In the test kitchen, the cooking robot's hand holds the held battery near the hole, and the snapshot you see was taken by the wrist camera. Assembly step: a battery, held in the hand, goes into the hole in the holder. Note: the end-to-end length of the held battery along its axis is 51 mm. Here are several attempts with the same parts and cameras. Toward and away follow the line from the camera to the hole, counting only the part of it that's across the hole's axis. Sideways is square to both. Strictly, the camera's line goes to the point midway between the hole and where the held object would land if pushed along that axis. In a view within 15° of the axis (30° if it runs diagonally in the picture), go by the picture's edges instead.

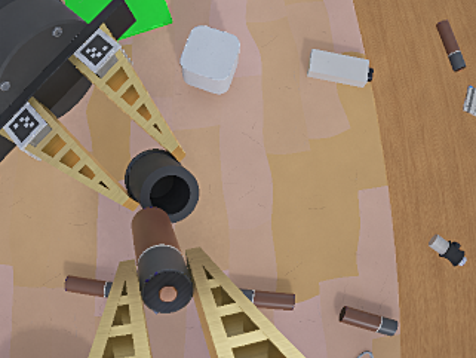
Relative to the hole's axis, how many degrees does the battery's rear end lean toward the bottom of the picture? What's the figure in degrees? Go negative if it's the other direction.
+2.8
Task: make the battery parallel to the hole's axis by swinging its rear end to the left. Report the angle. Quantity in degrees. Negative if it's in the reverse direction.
-6.9
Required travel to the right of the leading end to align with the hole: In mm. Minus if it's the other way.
+7

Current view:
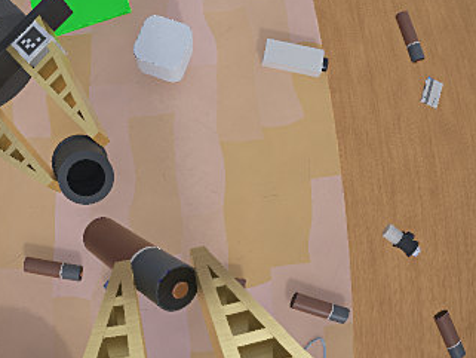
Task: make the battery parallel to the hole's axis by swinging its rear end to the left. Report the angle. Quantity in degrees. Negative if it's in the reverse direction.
+16.4

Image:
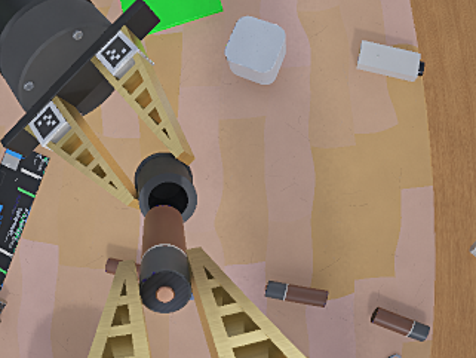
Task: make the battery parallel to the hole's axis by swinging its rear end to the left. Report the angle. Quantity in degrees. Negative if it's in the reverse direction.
-3.2
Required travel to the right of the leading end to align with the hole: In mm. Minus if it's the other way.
+3

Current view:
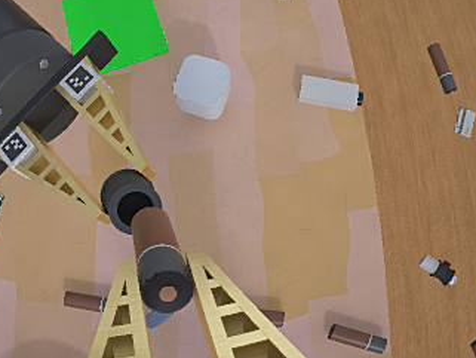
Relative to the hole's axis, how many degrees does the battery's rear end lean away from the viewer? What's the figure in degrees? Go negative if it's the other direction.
+3.1
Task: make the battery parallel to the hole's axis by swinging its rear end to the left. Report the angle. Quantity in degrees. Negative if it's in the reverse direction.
-6.9
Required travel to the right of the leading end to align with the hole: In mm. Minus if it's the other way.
-2

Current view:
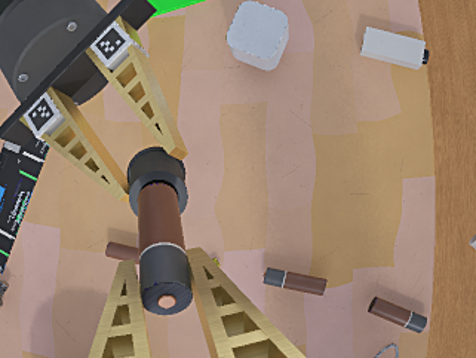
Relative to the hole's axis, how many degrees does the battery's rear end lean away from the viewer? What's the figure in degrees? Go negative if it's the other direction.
+11.3
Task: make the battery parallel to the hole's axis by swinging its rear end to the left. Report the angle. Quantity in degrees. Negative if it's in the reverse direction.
0.0
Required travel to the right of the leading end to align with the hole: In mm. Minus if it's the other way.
0

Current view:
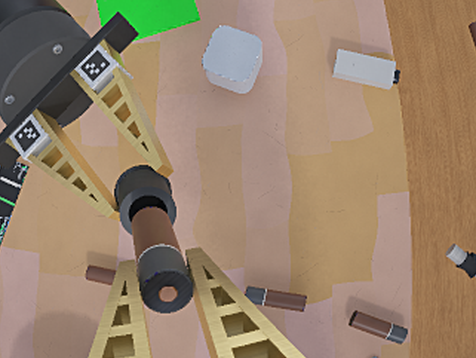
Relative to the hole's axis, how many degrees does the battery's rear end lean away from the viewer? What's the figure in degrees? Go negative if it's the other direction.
0.0
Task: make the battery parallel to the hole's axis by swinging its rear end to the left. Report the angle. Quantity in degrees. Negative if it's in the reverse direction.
0.0
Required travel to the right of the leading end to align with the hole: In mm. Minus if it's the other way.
0

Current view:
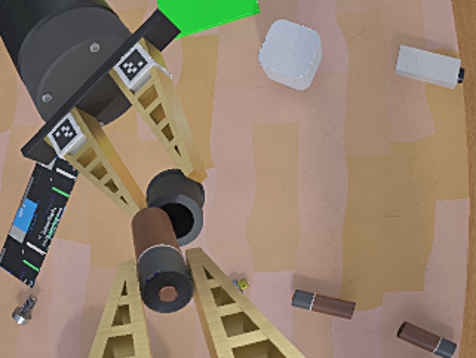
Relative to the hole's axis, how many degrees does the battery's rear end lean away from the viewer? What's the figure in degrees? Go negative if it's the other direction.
-2.5
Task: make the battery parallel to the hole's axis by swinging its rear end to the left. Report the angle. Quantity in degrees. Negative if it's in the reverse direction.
+9.1
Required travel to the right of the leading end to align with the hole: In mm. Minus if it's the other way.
+8

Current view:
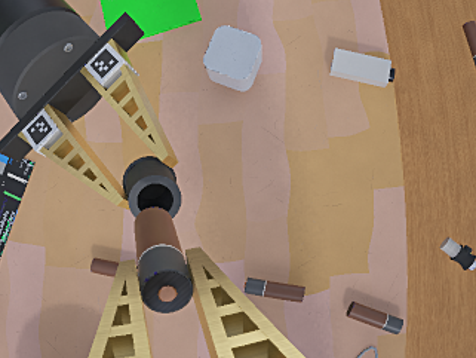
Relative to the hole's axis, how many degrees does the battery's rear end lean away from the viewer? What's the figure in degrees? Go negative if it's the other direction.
-0.6
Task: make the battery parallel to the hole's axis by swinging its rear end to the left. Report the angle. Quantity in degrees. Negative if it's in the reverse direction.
-1.2
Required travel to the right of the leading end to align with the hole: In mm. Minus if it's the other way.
+3
